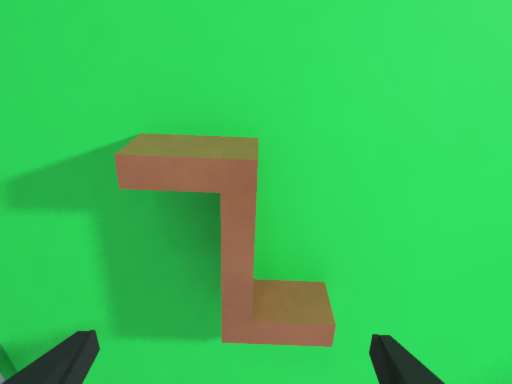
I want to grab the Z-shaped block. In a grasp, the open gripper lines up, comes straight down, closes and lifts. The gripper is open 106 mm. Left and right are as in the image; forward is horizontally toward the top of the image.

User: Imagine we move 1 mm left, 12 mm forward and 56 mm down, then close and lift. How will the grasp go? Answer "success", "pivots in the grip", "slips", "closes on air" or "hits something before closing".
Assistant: success

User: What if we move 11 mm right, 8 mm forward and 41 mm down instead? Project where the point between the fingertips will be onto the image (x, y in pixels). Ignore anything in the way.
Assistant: (261, 262)

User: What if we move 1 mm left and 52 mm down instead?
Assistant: (238, 261)
